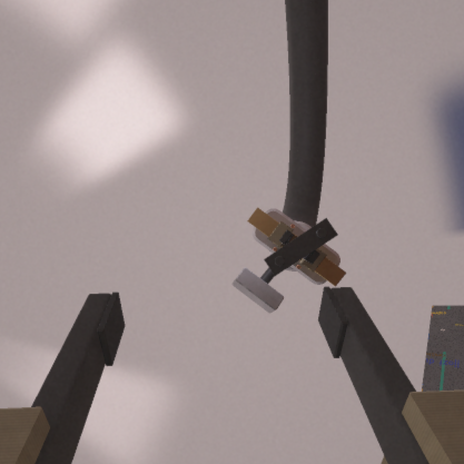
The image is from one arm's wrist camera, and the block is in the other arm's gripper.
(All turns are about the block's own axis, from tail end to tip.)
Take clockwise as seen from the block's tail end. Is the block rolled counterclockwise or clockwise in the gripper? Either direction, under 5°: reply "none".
Counterclockwise

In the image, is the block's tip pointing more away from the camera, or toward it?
Toward
